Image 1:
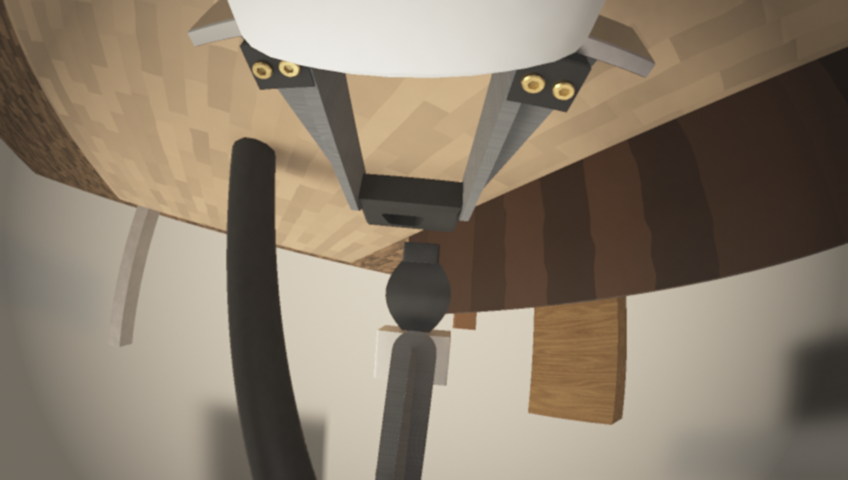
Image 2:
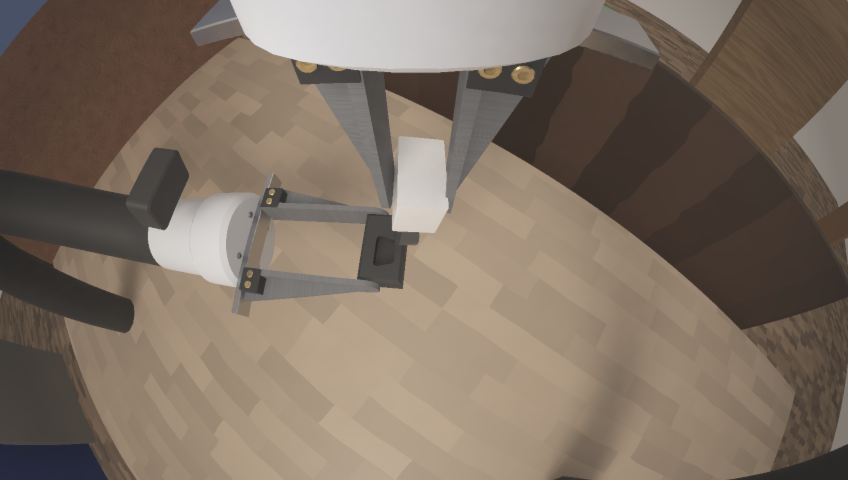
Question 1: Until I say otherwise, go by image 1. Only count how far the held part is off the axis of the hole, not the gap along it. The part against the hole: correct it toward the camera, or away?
toward the camera
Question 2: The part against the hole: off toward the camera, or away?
away
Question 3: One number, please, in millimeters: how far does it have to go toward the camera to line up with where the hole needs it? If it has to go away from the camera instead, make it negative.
+11.4 mm
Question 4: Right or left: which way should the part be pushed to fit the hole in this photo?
It should be pushed to the left.
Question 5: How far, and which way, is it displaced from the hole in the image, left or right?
11.3 mm right
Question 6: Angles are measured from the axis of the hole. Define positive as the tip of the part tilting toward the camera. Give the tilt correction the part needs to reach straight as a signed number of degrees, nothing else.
-11
